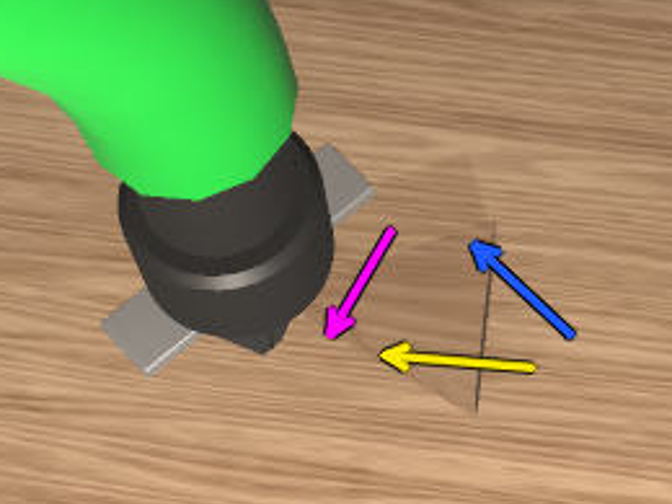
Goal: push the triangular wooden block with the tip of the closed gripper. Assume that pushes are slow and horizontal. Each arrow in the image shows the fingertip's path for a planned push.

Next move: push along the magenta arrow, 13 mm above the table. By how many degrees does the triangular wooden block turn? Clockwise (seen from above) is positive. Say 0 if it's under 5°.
-27
